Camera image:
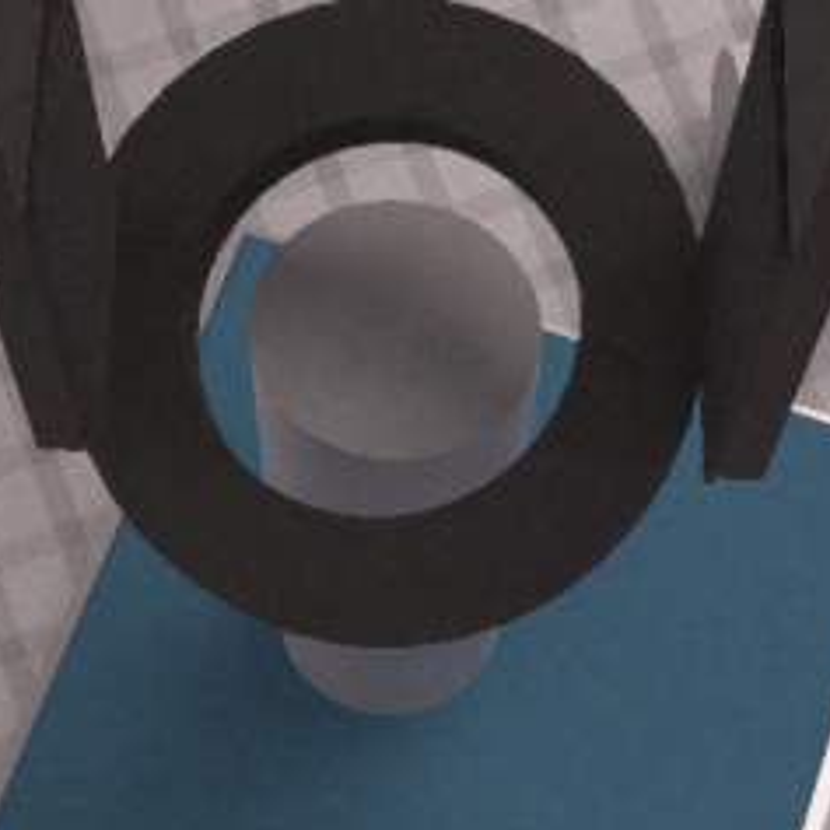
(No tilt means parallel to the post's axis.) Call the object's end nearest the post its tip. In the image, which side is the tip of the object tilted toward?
Right

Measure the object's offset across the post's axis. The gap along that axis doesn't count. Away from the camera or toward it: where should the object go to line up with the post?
Away from it

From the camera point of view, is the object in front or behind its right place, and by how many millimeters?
In front, 6.3 mm

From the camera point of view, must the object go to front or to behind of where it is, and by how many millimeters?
To behind, 6.3 mm

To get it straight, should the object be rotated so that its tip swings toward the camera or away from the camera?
Toward the camera

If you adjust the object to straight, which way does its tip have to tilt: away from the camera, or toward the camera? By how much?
Toward the camera, 15 degrees

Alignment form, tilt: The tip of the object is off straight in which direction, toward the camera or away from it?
The tip is off straight by 15° away from the camera.
